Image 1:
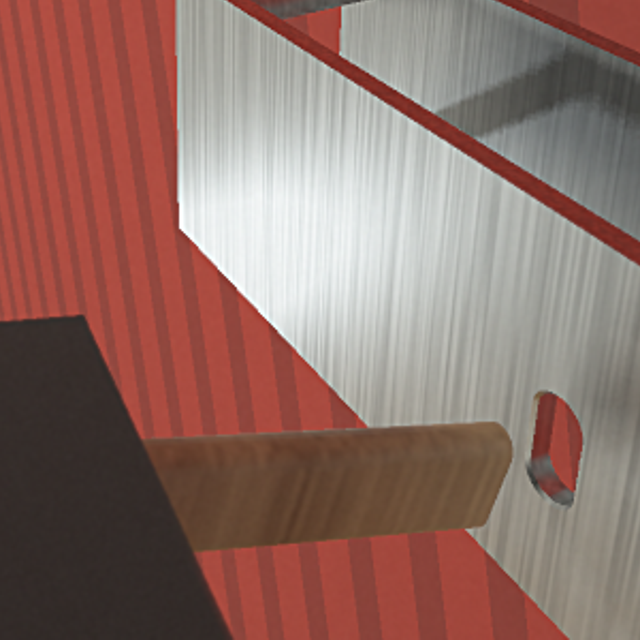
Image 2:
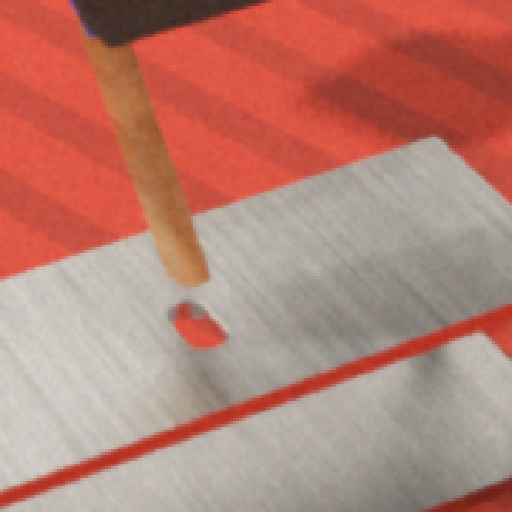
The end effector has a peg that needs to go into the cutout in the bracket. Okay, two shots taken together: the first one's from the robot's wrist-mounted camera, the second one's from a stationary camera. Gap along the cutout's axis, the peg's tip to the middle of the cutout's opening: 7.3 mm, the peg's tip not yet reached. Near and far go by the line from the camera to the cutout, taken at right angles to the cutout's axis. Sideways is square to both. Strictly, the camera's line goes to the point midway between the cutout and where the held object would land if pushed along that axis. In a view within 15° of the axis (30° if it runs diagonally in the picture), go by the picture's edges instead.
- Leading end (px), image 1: (484, 474)
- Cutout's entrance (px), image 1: (552, 450)
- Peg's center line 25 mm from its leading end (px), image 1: (222, 492)
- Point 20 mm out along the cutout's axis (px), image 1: (362, 532)
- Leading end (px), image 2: (188, 274)
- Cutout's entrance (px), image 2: (197, 323)
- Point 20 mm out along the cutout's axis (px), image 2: (180, 188)
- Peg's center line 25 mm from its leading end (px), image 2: (124, 91)
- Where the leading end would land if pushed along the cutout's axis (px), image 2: (194, 322)
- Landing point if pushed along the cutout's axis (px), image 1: (551, 445)

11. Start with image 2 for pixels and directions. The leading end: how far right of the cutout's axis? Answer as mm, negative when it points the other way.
-0.3

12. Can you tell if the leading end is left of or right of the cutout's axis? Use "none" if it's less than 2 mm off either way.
none

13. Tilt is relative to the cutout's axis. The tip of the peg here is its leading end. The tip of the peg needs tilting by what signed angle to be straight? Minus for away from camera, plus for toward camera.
-11.7°

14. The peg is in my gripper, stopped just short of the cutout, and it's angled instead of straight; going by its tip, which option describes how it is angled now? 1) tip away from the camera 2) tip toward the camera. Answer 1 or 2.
2

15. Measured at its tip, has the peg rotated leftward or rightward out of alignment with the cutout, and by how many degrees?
Rightward, 11.1°

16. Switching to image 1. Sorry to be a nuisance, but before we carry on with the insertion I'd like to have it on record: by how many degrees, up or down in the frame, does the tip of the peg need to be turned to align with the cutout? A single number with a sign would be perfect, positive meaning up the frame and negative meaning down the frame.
+13.6°
